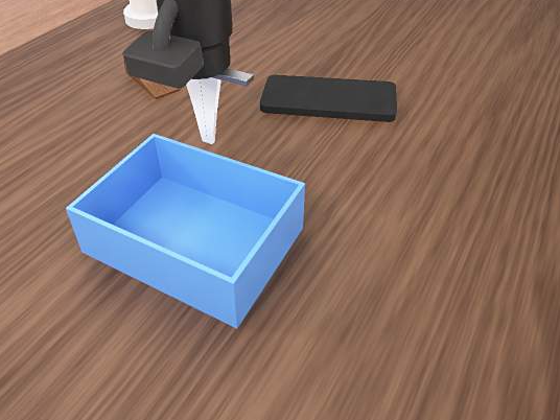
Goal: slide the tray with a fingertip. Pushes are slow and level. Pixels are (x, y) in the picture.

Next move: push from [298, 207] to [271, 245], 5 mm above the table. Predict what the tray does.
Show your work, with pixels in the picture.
In the picture, it goes mostly down.
The center of mass is at [191, 225]. Projected to the push's height, it's at [192, 236].
The push's line passes right of the center of mass.
Pushing down, right of the center of mass, turns it clockwise.
Answer: It slides, and turns clockwise by about 15° (seen from above).
